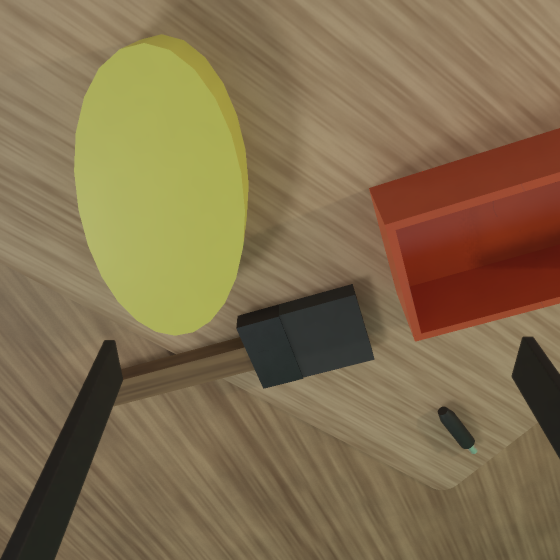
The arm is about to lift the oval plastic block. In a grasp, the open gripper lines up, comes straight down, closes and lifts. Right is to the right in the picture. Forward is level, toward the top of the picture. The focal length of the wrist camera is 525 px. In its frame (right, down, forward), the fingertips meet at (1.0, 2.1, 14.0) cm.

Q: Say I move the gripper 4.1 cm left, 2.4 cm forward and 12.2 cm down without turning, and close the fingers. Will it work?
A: No.

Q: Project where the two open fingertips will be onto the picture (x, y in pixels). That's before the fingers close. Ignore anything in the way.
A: (90, 143) and (327, 141)

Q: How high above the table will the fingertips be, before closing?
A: 3.0 cm
